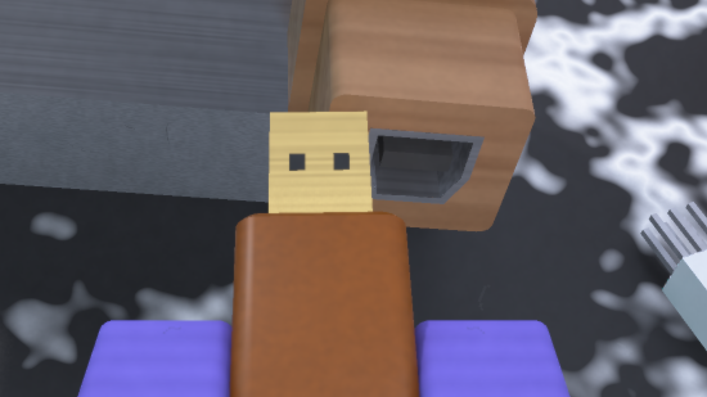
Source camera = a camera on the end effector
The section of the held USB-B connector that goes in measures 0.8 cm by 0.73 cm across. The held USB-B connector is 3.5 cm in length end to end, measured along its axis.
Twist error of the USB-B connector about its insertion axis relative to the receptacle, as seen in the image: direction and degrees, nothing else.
counterclockwise 8°
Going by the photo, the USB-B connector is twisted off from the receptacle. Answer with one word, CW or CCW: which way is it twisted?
CCW
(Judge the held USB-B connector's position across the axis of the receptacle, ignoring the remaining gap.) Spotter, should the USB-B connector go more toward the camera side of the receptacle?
No
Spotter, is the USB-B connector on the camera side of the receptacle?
Yes
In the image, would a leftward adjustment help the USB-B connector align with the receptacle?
No
